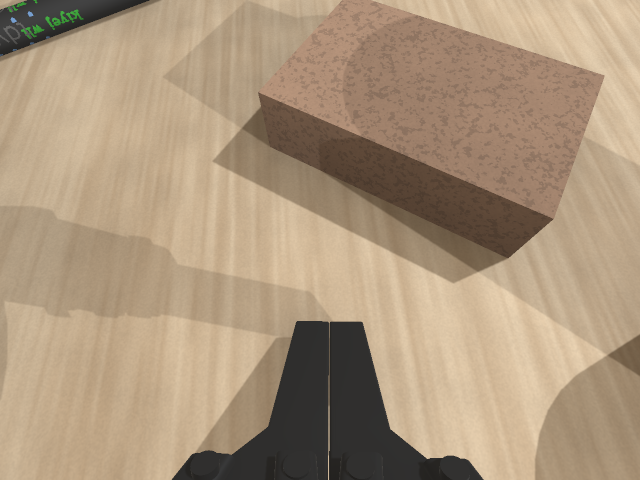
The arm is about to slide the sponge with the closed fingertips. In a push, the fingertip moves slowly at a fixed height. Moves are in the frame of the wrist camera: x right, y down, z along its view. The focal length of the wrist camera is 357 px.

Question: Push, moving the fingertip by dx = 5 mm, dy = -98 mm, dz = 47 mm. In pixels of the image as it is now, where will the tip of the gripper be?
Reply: [338, 78]

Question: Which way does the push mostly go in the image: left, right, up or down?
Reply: up

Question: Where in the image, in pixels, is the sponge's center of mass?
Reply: [421, 114]

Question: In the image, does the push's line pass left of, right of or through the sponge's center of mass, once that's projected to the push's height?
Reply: Left of it

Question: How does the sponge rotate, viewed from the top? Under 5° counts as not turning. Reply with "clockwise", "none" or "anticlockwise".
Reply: clockwise
